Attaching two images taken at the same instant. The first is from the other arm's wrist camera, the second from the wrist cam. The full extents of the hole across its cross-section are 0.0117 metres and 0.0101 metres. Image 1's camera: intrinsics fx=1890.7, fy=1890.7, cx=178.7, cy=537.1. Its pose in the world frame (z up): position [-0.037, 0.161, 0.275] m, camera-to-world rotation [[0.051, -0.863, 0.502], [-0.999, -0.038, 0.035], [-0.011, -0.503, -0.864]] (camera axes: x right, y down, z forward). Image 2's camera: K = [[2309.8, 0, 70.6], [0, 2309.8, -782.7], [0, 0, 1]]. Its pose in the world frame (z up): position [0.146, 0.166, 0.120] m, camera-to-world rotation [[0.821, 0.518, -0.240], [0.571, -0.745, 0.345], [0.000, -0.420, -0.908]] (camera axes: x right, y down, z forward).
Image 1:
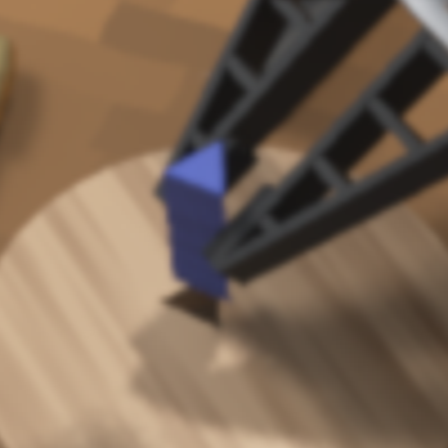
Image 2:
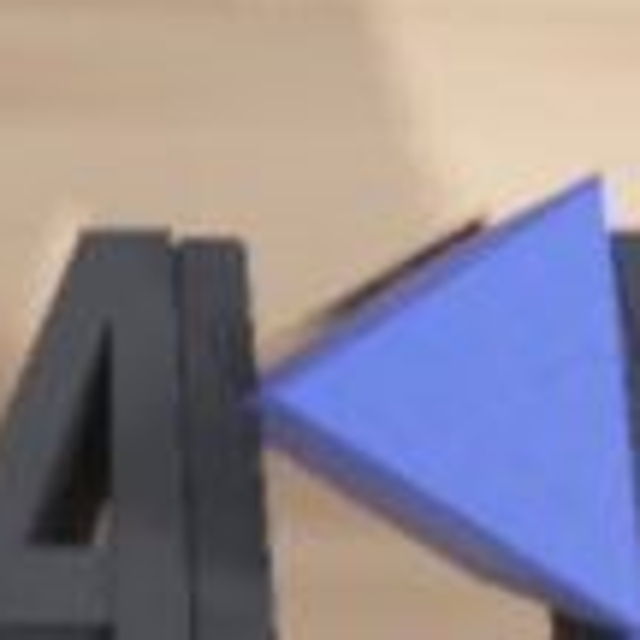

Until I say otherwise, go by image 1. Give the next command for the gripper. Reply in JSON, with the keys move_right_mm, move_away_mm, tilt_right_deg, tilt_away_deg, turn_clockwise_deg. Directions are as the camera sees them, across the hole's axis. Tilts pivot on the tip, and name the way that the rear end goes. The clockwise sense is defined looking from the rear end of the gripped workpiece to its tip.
{"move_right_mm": -1.7, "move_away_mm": 1.1, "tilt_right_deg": 2, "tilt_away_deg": 2, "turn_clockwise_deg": 2}
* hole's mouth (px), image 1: (199, 300)
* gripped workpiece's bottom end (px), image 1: (209, 277)
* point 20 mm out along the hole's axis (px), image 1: (198, 223)
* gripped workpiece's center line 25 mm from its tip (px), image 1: (203, 180)
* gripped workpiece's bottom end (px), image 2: (378, 408)
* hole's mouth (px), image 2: (400, 372)
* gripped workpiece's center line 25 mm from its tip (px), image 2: (486, 397)
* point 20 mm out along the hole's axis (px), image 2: (483, 394)
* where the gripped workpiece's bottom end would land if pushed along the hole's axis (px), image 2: (355, 398)
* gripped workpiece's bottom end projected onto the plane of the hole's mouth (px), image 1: (209, 305)
